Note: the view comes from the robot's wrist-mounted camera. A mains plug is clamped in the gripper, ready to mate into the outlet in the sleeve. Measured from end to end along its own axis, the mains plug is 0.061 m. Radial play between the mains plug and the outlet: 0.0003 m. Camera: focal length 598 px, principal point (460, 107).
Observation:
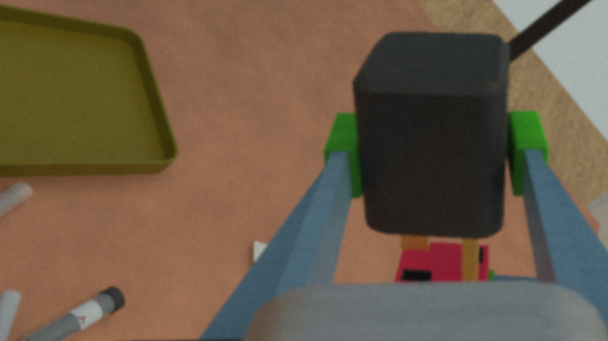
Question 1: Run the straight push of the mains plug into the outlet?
Yes. It's lined up and straight, so slide it straight in.
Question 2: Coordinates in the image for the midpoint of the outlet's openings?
(440, 277)
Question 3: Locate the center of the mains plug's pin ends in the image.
(441, 248)
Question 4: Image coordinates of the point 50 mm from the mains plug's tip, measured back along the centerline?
(437, 95)
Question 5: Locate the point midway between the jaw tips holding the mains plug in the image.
(438, 135)
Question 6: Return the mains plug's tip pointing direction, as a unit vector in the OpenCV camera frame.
[0.01, 0.89, 0.45]
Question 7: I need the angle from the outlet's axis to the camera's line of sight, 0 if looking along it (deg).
48°
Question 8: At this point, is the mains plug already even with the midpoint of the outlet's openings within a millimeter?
no
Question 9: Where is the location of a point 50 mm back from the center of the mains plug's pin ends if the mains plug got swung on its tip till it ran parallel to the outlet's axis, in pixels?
(437, 95)
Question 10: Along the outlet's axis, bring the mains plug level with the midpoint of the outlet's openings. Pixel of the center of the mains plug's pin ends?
(441, 276)
